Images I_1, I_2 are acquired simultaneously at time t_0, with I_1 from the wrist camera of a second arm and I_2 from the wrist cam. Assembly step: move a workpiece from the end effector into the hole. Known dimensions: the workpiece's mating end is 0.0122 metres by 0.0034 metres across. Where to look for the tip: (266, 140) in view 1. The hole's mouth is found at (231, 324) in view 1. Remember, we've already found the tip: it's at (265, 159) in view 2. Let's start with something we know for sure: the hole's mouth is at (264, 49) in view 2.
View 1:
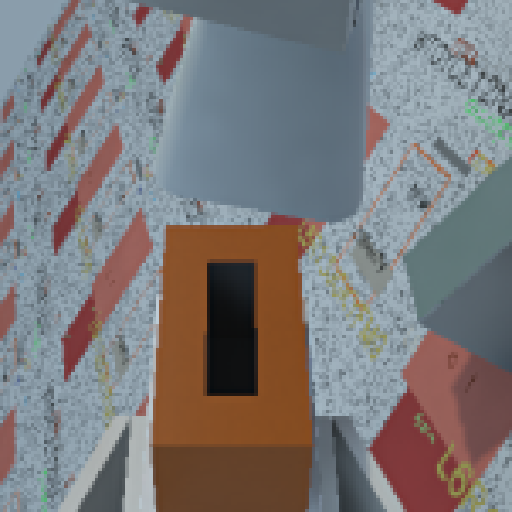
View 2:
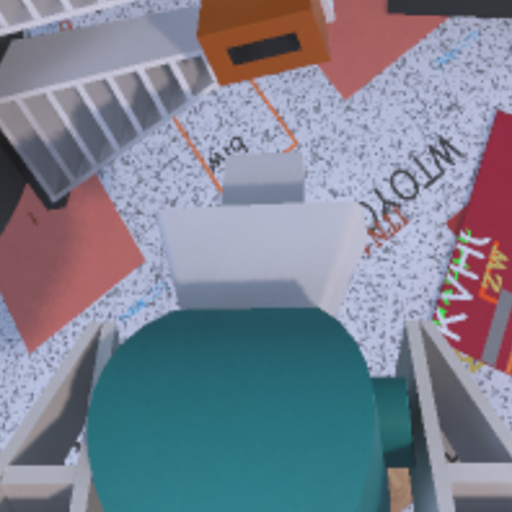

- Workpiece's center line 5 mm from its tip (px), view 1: (273, 93)
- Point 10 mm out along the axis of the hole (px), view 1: (231, 248)
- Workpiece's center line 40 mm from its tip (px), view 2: (248, 459)
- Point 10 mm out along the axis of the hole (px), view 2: (263, 88)
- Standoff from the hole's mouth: 23 mm
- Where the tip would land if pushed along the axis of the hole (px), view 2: (265, 60)
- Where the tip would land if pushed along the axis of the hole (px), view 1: (261, 329)
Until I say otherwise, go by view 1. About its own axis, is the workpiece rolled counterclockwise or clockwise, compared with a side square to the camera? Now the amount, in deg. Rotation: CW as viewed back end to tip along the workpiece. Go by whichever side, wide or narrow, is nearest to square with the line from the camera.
Clockwise, 1 deg
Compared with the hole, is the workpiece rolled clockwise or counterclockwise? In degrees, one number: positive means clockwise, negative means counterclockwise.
9
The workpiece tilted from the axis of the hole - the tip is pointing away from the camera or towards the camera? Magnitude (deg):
Away, 4 deg
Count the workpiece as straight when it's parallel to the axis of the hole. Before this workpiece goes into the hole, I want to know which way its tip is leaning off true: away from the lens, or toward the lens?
Away from the lens
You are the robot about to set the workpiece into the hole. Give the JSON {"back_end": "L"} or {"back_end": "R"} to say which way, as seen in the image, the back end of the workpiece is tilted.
{"back_end": "R"}
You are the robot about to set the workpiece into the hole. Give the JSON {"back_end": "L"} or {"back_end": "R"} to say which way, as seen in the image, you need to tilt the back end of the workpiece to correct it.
{"back_end": "L"}
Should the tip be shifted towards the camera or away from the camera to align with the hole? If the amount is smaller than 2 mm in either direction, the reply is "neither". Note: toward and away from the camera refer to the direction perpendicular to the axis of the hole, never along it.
neither
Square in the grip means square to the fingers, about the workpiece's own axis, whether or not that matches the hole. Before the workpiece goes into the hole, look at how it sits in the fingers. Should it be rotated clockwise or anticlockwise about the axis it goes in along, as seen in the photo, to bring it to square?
It should be rotated clockwise.
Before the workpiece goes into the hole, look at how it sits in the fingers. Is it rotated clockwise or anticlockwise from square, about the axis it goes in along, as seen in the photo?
It's rotated anticlockwise from square.
